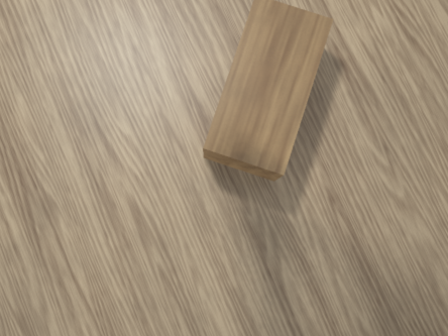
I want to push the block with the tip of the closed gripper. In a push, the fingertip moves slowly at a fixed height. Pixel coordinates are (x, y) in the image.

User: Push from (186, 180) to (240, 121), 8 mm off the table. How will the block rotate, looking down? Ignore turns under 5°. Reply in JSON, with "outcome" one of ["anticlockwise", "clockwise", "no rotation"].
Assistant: {"outcome": "no rotation"}
